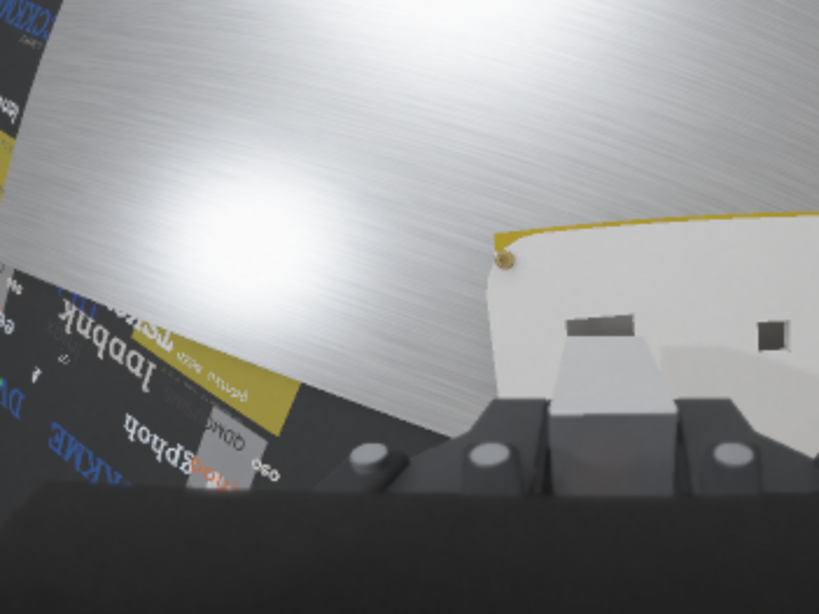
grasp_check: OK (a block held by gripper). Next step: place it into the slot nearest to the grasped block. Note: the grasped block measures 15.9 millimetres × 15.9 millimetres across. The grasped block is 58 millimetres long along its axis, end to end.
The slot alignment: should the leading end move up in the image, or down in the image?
Up

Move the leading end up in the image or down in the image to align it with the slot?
Up

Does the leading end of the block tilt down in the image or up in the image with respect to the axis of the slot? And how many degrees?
Up, 1.1°

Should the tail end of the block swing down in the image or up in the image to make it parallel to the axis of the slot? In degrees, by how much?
Up, 1.1°

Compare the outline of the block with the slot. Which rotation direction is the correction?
Counterclockwise
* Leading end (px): (605, 373)
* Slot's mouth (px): (602, 350)
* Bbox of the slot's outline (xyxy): [565, 314, 638, 386]
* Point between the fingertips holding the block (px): (611, 435)
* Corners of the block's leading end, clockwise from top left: (566, 336), (643, 335), (642, 409), (568, 410)
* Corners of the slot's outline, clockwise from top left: (565, 320), (633, 314), (638, 380), (571, 386)
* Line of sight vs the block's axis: 12.5°
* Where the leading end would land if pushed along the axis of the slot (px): (604, 354)
